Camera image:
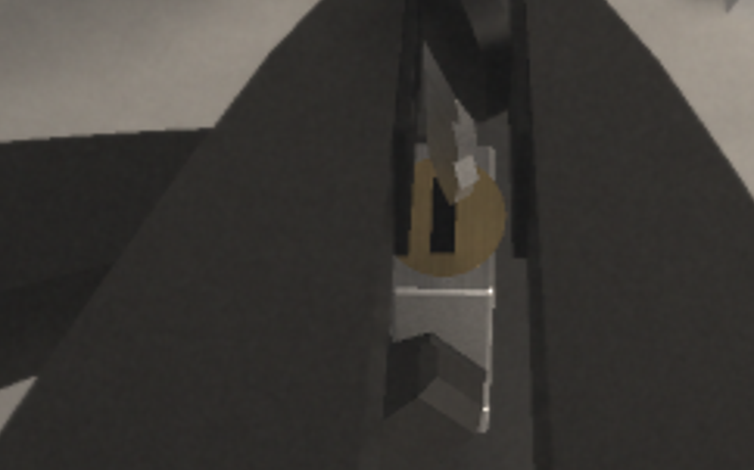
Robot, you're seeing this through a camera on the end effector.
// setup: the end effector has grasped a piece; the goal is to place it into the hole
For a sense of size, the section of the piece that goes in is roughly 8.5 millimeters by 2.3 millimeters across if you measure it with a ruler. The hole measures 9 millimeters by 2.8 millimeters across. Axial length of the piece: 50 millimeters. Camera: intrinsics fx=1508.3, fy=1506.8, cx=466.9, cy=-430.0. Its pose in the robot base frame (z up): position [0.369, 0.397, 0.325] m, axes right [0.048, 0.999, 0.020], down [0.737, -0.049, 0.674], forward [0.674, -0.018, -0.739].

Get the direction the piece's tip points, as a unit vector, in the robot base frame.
[1.00, -0.05, -0.01]
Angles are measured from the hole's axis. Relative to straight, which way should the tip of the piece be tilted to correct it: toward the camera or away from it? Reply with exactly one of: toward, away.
toward
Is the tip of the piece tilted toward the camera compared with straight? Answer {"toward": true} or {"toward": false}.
{"toward": false}
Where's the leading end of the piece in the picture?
(454, 190)
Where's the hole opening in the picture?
(443, 215)
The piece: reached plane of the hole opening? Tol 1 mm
no
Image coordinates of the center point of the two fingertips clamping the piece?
(465, 16)
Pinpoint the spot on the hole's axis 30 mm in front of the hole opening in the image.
(442, 70)
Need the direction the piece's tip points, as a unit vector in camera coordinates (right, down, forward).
[0.00, 0.73, 0.68]
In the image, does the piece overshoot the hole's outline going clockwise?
No.
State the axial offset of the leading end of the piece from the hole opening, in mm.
5.4
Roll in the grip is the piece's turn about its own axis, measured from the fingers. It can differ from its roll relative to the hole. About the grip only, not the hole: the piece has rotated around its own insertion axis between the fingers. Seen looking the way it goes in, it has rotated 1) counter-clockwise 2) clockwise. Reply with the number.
1
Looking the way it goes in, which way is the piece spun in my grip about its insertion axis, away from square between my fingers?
Counterclockwise
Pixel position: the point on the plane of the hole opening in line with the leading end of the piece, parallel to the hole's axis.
(453, 214)
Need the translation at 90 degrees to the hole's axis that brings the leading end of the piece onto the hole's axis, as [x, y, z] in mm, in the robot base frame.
[-0.1, -1.2, 0.1]
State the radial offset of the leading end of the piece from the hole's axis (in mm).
1.2
